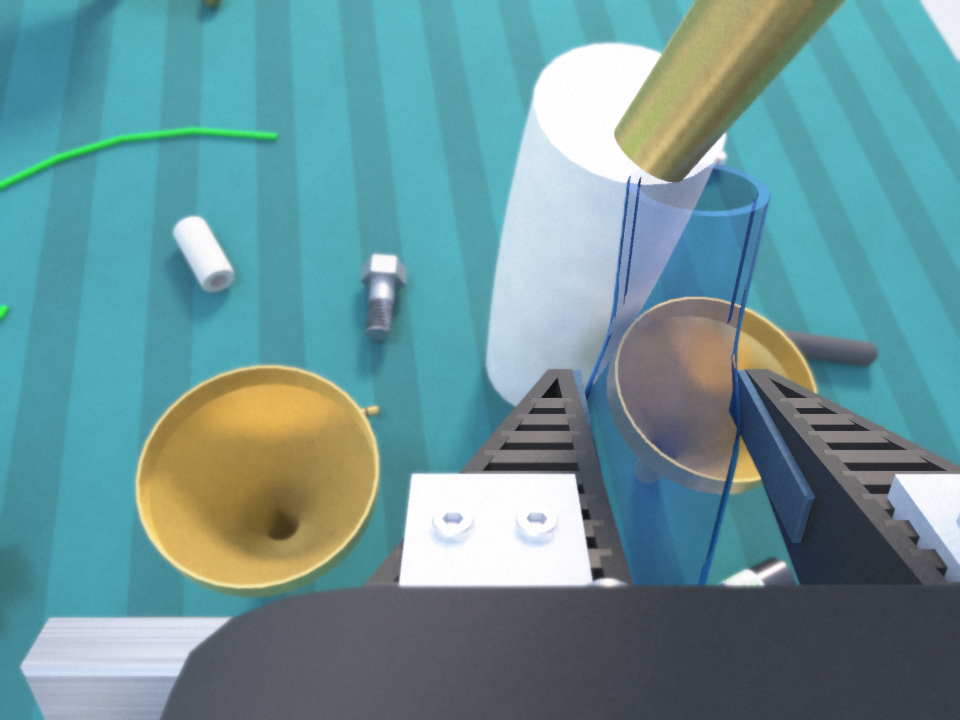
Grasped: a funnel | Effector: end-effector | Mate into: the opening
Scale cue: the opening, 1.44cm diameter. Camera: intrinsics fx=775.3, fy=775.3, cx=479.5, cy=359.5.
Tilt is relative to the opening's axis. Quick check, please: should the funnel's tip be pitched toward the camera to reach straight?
Yes

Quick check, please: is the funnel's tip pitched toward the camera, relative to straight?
No

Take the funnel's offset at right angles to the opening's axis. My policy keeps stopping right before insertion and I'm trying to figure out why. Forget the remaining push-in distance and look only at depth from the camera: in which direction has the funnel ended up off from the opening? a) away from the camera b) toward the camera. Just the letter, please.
b

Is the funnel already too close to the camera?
Yes
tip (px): [649, 152]
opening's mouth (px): [697, 186]
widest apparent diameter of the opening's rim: 121 px
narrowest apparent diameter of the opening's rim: 44 px
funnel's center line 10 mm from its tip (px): [704, 81]
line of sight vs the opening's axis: 68°
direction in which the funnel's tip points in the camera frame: [-0.45, 0.60, 0.66]
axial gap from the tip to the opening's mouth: 5.0 mm
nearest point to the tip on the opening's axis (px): [704, 147]
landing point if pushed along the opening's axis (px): [644, 193]
